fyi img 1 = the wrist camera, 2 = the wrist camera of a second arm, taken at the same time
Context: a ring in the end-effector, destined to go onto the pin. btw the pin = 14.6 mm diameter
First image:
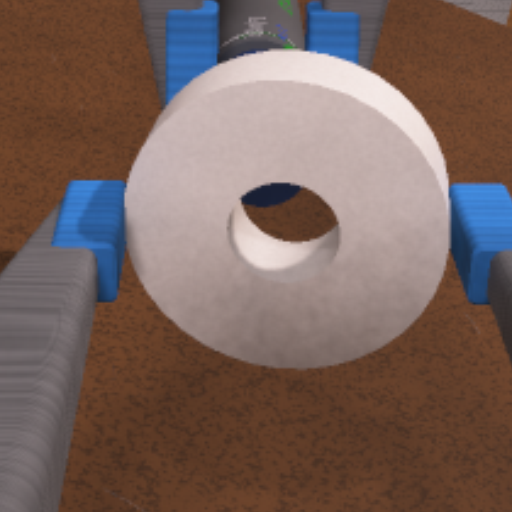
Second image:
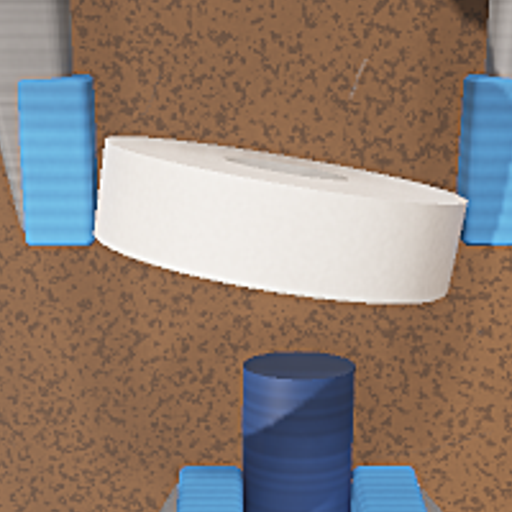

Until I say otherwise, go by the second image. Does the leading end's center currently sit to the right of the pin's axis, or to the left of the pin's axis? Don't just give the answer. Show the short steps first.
Leading end at (270, 260), pin at (299, 364)
Gap along the axis ≈ 13.8 mm
Pushed straight on, it lands at (269, 368)
Its miss has a component of 29.4 px to the left
Scale that way ≈ 7.74 px/mm
Offset = 29.4 / 7.74 = 3.8 mm
Answer: Left
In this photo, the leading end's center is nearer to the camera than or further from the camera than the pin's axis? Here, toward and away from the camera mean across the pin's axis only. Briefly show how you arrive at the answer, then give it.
The second image: leading end at (270, 260), pin at (299, 364)
The first image: leading end at (292, 195), pin at (263, 165)
Let g be the gap along the axis, d the offset away from the second image's camera, and s the offset to the right in the second image
s ≈ -3.8 mm
In the second image it looks 12.9 mm out along the axis: 0.97 g + 0.25 d = 12.9
In the first image it looks 4.6 mm out along the axis: 0.43 g + 0.9 d - 0.11 s = 4.6
Solving: g = 13.8 mm, d = -1.9 mm
Answer: Nearer
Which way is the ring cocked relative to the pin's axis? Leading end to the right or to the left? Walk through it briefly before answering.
Leading end at (270, 260)
10 mm back along its center line: (284, 179)
If it were straight, that would be at (271, 178)
The difference has a component of 13.0 px to the right
At about 8.2 px/mm, that's 13.0 / 8.2 = 1.6 mm
Its rear end leans asin(1.6 / 10) = 9° that way, so its leading end points to the left
Answer: Left
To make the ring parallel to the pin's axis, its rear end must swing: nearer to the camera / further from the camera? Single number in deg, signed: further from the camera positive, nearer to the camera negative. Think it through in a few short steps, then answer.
If it were straight, the ring would be seen about 80° from end-on
It's seen about 82° from end-on
Its rear end leans 82 - 80 = 2° further from the camera, so its leading end points nearer to the camera
Answer: -2
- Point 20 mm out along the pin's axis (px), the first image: (266, 226)
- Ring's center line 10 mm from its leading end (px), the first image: (284, 229)
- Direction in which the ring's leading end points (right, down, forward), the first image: [0.13, -0.45, 0.88]
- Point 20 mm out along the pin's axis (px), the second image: (302, 208)
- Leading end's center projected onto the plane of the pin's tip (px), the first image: (288, 155)
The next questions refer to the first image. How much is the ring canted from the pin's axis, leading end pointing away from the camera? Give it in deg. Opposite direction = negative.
0
